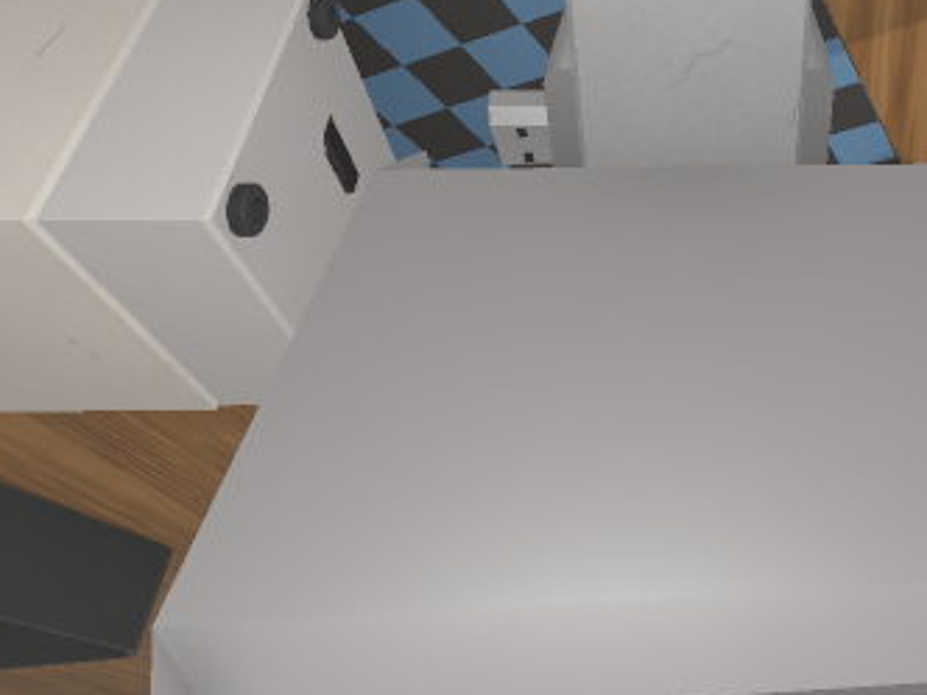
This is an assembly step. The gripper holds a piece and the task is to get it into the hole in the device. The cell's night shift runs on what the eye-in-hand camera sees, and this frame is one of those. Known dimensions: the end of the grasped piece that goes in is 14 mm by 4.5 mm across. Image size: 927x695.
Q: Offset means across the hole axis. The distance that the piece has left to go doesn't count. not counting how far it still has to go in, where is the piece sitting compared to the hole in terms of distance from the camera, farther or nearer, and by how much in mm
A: nearer, 17 mm
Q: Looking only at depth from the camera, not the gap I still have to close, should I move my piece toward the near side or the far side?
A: Toward the far side.
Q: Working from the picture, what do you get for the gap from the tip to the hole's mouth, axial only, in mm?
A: 29 mm
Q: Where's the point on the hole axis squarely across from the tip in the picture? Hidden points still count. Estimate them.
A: x=520, y=162
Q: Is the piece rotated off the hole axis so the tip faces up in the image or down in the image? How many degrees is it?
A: down, 1°
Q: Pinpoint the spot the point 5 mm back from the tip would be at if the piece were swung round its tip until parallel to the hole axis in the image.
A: x=531, y=133
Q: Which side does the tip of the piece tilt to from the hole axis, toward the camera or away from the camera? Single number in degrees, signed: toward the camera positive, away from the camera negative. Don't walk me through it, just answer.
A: 1
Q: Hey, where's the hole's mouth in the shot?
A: x=340, y=160
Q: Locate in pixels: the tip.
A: x=496, y=132
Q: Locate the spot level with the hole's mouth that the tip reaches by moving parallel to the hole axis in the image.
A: x=291, y=129
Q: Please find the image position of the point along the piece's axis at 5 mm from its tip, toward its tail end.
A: x=532, y=132
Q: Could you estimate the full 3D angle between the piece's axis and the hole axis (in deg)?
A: 2°
